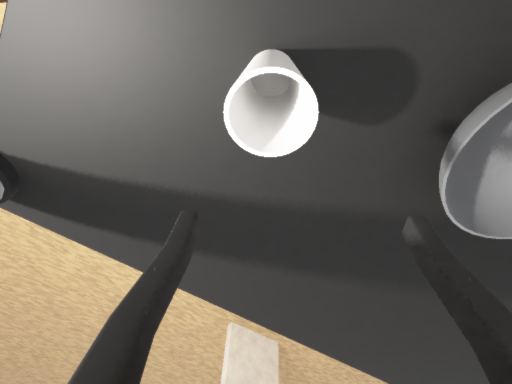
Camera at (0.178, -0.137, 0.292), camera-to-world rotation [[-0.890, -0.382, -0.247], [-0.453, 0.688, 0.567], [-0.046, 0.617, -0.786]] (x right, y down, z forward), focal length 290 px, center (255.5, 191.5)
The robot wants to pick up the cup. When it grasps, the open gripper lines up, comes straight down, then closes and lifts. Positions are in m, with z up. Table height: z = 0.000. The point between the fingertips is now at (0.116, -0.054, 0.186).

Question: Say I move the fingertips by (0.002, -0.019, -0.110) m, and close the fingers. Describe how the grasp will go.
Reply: A finger hits the cup on the way in.

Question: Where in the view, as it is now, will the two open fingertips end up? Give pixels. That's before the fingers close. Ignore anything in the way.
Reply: (233, 104) and (369, 105)

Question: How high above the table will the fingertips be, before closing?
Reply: 0.076 m

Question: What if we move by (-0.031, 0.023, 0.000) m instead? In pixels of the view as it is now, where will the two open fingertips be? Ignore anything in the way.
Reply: (235, 264) and (417, 269)

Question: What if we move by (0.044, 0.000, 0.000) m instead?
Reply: (112, 187) and (331, 191)

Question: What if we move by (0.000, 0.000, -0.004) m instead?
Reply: (200, 214) and (402, 219)

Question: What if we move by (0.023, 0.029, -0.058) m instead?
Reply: (170, 177) and (318, 179)

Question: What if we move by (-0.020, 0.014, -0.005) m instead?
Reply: (225, 241) and (410, 246)

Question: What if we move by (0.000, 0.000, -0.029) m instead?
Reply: (208, 186) and (386, 189)

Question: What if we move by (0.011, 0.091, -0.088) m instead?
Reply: (173, 212) and (285, 214)

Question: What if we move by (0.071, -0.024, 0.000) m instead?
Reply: (54, 119) and (311, 121)
